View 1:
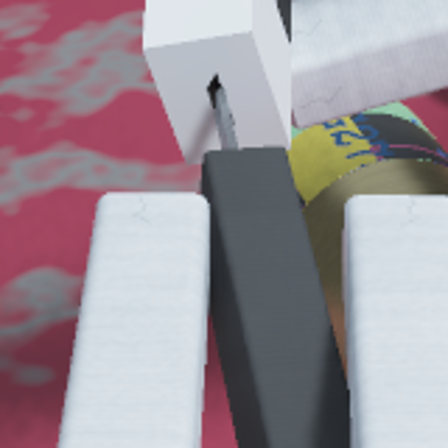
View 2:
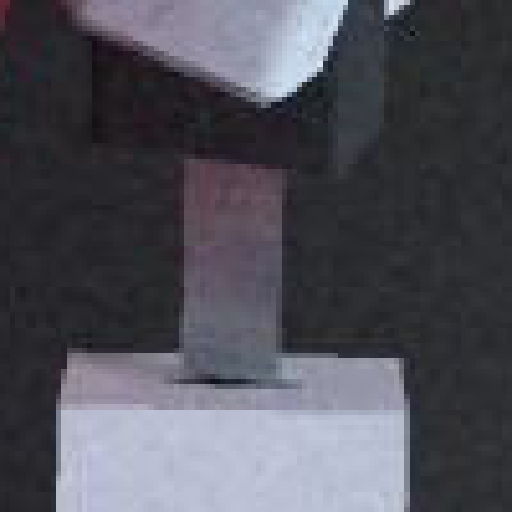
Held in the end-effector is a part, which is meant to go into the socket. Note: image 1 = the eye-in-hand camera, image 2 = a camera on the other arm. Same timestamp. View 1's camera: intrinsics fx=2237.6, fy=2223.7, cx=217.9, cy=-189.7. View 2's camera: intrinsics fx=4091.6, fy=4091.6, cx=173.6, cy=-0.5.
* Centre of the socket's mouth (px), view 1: (218, 99)
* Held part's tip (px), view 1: (218, 103)
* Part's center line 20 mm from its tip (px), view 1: (256, 264)
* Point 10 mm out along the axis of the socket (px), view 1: (215, 182)
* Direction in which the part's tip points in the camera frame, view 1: [-0.16, -0.58, 0.80]
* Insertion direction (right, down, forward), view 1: [0.02, -0.62, 0.78]
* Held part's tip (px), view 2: (232, 374)
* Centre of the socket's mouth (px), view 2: (233, 381)
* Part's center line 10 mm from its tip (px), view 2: (236, 174)
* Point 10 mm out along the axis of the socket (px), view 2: (237, 169)
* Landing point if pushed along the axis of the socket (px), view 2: (232, 381)
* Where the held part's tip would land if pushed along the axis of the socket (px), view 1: (218, 100)

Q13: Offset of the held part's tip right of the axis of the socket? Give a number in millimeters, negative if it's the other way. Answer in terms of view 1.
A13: 0

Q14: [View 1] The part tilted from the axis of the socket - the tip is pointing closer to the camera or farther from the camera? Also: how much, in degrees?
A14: 3° farther

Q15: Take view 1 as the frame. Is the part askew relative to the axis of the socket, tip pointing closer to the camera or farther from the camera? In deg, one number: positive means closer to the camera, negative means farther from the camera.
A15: -3

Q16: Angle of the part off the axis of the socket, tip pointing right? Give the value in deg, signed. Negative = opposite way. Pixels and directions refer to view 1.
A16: -10

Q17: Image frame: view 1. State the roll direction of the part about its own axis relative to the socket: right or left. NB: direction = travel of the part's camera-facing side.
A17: Right

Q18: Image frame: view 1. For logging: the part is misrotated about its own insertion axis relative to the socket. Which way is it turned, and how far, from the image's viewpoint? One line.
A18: clockwise 18 degrees
